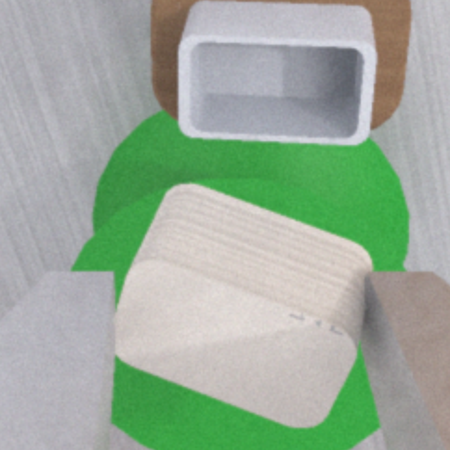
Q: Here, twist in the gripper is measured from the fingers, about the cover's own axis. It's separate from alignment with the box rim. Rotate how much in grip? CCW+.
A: +14°
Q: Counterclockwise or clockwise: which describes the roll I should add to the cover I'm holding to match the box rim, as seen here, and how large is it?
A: Counterclockwise, 15°.
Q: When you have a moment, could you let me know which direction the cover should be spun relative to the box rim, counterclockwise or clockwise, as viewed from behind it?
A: Counterclockwise
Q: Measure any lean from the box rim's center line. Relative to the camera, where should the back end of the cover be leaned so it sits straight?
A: Toward the camera
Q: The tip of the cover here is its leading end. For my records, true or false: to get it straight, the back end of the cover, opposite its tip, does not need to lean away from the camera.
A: True
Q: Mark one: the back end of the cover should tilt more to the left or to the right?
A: right
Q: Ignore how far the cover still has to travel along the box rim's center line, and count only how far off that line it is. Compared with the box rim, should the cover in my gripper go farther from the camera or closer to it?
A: It should go closer to the camera.
